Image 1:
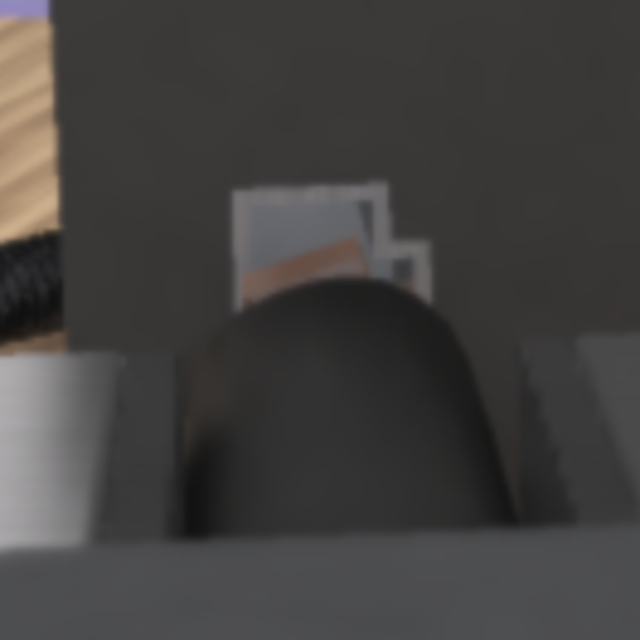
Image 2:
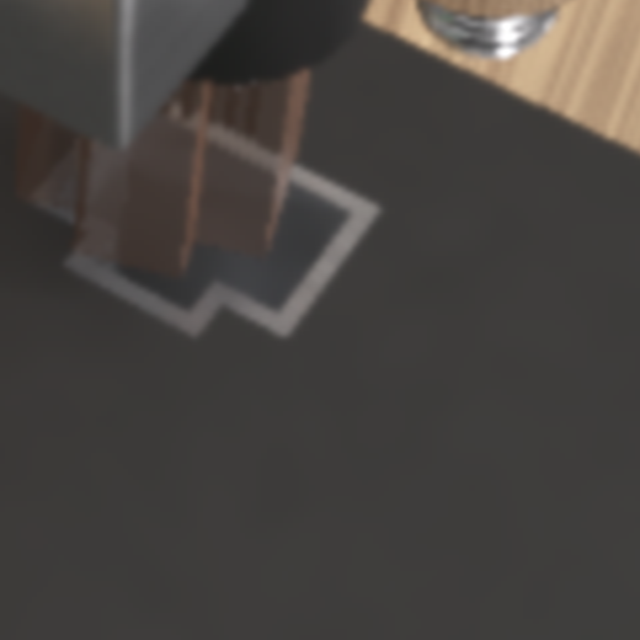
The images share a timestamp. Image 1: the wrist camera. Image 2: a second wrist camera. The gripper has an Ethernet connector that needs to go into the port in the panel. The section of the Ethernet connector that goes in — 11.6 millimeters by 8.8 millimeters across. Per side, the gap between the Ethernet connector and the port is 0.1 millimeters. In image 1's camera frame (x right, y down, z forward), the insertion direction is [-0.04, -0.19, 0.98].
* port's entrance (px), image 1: (313, 307)
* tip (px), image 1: (334, 351)
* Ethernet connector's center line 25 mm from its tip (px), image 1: (351, 504)
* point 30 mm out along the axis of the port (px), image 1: (350, 485)
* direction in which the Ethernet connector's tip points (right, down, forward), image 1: [-0.01, -0.19, 0.98]
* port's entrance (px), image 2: (204, 204)
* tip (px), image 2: (156, 176)
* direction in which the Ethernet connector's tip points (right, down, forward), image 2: [0.03, 0.66, 0.75]
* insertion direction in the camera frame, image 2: [0.04, 0.64, 0.77]
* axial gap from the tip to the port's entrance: 1.7 mm
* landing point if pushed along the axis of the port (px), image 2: (154, 198)
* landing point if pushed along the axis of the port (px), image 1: (332, 342)
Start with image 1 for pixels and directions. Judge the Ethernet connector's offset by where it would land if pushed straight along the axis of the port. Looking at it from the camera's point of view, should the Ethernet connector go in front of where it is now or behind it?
front
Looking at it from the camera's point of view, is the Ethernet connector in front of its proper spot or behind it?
behind
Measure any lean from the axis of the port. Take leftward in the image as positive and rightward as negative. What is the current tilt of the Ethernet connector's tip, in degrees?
-2°
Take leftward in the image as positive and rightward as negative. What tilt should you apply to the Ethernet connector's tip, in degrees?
2°
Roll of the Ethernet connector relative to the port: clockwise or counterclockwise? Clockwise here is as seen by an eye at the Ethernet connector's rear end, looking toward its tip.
counterclockwise
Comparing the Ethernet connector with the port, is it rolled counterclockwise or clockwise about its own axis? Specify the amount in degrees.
counterclockwise, 17°
